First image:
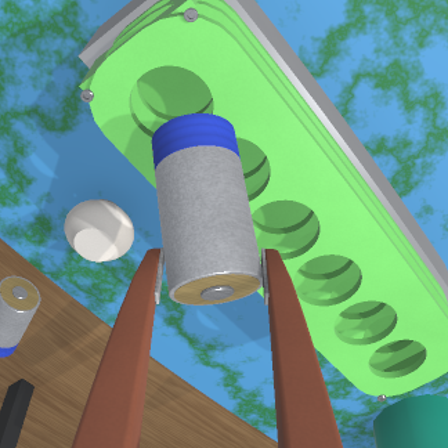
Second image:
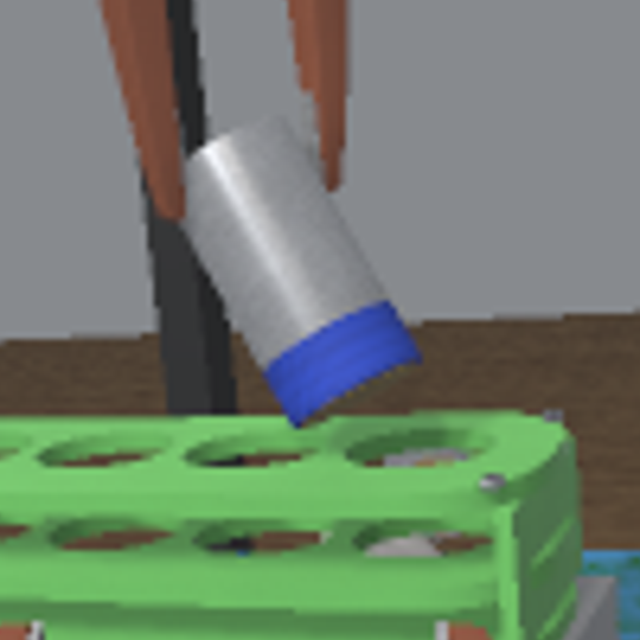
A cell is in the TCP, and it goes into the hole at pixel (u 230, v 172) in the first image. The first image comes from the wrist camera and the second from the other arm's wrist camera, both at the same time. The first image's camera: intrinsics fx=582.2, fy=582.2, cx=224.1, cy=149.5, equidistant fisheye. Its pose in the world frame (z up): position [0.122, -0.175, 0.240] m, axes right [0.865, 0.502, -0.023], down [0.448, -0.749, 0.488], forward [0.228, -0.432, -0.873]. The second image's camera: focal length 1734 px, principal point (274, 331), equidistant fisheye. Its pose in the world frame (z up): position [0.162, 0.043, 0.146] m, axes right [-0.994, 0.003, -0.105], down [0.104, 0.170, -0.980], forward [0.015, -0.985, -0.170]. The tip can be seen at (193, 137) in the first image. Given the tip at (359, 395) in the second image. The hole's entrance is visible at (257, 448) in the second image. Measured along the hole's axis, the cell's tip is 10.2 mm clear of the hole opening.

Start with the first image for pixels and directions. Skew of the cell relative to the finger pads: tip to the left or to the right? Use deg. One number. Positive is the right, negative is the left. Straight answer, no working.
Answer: -9
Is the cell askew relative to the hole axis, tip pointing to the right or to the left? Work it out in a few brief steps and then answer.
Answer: Tip at (193, 137)
50 mm back along its center line: (217, 290)
If it were straight, that would be at (178, 236)
The difference has a component of 41.8 px to the right
At about 3.96 px/mm, that's 41.8 / 3.96 = 10.6 mm
Its tail end leans asin(10.6 / 50) = 12° that way, so its tip points to the left
Answer: Left
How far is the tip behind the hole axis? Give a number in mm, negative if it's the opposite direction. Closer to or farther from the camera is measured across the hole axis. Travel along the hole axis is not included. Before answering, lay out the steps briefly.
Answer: The first image: tip at (193, 137), hole at (230, 172)
The second image: tip at (359, 395), hole at (257, 448)
Let g be the gap along the axis, d the offset away from the first image's camera, and s the offset to the right in the first image
s ≈ -12.9 mm
In the first image it looks -10.5 mm out along the axis: 0.52 g + 0.85 d + 0.05 s = -10.5
In the second image it looks 7.3 mm out along the axis: 0.97 g + 0.21 d - 0.09 s = 7.3
Solving: g = 10.2 mm, d = -17.8 mm
Answer: -17.8
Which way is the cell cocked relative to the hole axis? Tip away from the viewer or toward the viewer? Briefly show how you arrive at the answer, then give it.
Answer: If it were straight, the cell would be seen about 28° from end-on
It's seen about 56° from end-on
Its tail end leans 56 - 28 = 28° away from the viewer, so its tip points toward the viewer
Answer: Toward
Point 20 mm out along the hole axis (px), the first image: (229, 205)
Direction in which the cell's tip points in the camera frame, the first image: [-0.15, -0.84, 0.53]
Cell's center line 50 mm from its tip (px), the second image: (225, 155)
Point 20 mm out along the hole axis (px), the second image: (245, 341)
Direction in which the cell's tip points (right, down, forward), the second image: [0.48, 0.86, -0.18]
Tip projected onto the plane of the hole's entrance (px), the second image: (365, 451)
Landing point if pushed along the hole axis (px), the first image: (195, 122)
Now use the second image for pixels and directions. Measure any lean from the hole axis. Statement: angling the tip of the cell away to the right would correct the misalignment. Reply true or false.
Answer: false
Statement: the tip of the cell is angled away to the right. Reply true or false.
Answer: true
